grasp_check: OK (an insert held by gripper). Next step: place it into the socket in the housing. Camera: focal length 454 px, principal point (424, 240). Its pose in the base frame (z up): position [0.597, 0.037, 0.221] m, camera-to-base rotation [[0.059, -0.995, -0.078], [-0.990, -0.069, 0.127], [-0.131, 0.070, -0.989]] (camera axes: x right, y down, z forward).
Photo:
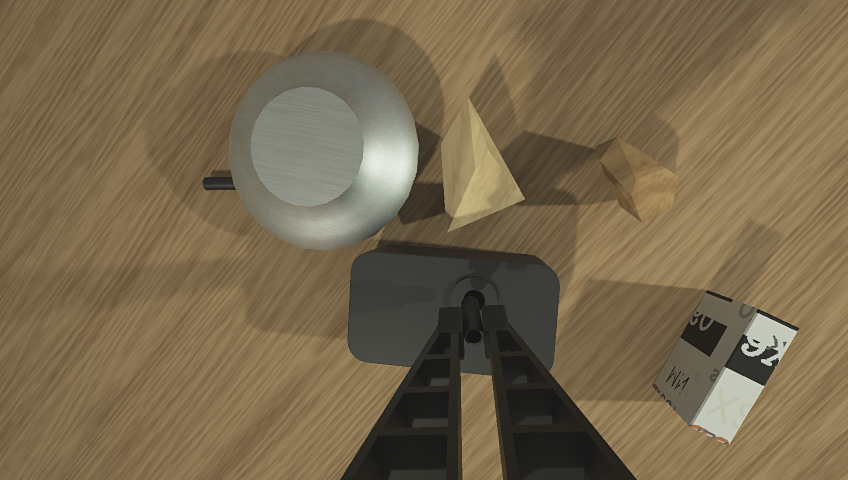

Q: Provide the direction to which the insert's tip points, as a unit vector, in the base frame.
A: [0.22, 0.11, -0.97]

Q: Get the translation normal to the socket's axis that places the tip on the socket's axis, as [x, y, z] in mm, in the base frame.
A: [-0.5, -1.4, 0.0]

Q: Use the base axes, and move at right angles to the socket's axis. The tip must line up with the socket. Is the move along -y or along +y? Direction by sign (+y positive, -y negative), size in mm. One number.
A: -1.4

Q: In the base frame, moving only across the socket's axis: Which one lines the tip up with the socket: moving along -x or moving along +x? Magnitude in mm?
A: -x, 0.5 mm

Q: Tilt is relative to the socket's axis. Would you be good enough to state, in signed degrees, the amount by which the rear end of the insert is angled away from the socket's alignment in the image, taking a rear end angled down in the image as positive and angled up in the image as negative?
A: +13°

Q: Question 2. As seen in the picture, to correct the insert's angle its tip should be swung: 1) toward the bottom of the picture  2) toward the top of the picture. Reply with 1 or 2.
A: 1

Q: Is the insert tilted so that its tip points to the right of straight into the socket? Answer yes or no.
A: no

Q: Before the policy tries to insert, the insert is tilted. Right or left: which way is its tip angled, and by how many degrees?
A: Left, 5 degrees
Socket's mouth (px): (473, 300)
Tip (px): (469, 304)
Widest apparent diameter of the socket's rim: 21 px
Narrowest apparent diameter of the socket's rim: 21 px
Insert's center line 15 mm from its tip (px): (472, 322)
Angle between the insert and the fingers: 3 deg
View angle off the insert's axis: 26 deg

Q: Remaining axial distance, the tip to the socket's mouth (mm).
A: Unclear from nearly end-on: about 2 to 22 mm. A side view would settle it.
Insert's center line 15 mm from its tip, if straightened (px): (468, 313)
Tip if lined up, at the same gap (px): (473, 305)
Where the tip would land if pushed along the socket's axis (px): (470, 299)
